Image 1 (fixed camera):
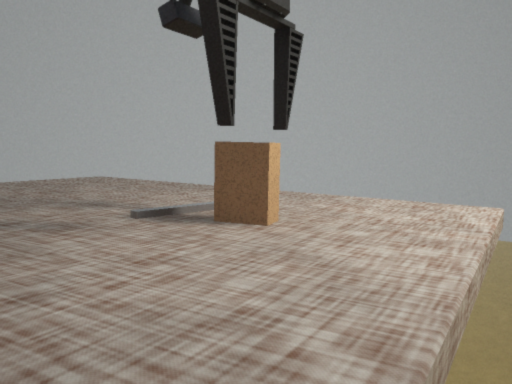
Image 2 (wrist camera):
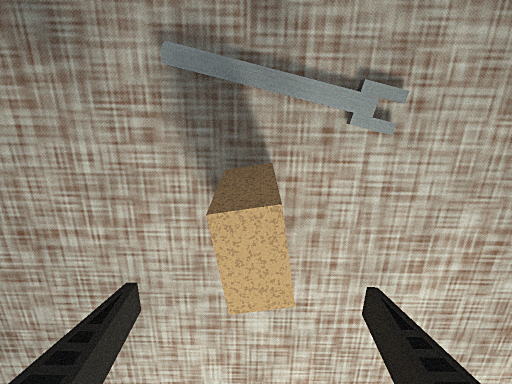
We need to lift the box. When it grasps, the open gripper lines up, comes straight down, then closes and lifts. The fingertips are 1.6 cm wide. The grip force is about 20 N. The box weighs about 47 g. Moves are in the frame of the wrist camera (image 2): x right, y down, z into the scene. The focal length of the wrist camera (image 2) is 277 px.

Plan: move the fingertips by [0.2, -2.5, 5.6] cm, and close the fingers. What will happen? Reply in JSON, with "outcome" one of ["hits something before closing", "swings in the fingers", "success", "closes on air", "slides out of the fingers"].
{"outcome": "success"}
